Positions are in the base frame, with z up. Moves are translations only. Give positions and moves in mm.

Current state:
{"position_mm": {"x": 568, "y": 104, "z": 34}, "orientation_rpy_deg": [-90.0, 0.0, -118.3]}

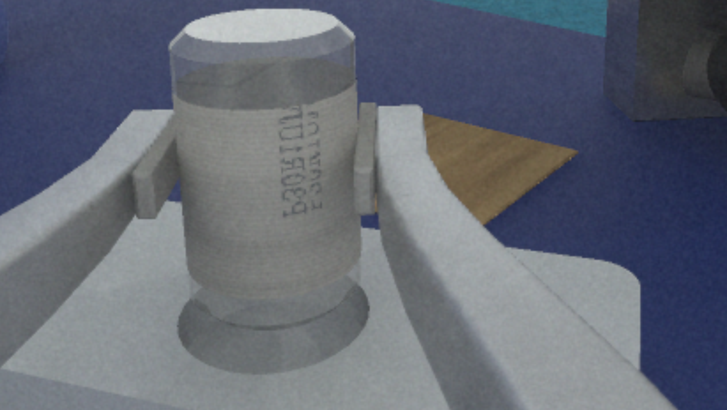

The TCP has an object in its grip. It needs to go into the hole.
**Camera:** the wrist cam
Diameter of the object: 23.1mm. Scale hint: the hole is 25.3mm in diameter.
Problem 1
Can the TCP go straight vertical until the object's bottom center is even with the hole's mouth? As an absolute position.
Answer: {"x": 568, "y": 104, "z": 32}
